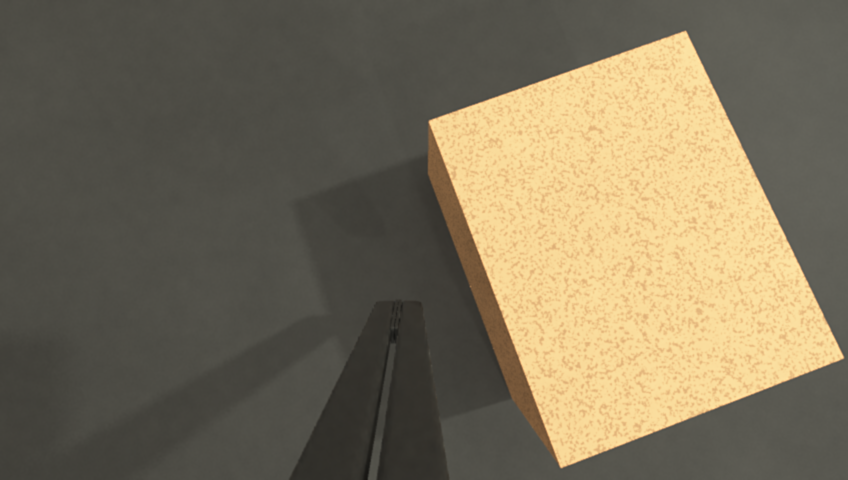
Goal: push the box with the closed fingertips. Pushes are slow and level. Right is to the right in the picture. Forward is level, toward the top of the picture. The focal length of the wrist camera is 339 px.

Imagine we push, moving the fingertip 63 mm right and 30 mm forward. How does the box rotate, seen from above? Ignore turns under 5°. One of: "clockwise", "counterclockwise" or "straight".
clockwise

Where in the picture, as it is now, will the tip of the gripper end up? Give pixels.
(602, 209)

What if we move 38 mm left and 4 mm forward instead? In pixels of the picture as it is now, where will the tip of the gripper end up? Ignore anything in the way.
(273, 292)

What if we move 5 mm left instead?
(380, 306)

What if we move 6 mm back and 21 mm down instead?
(403, 316)

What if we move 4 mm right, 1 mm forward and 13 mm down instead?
(413, 301)

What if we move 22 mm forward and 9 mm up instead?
(396, 228)
